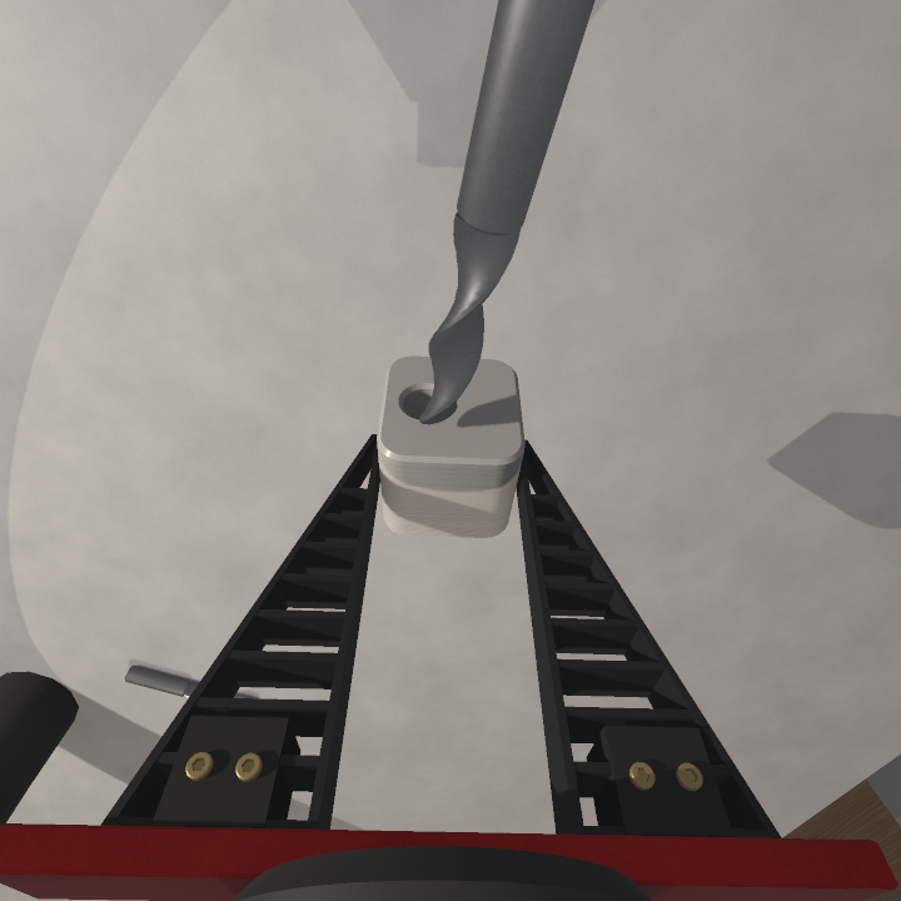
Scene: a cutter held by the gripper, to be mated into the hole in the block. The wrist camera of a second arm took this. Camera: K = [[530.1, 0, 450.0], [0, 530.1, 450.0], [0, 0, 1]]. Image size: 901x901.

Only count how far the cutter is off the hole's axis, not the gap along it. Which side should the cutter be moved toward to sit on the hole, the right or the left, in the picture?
left
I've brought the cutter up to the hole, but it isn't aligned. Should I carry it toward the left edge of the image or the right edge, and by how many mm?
The left edge, 3.6 mm
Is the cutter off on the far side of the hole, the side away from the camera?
No
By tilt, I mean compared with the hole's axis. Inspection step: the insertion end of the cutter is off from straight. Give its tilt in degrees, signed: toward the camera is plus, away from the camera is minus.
-7°
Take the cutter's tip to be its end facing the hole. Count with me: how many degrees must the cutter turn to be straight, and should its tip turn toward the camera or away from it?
7 degrees, toward the camera.
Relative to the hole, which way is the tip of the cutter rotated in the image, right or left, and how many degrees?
Left, 8 degrees
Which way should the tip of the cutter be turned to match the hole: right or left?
Right
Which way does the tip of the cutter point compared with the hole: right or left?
Left
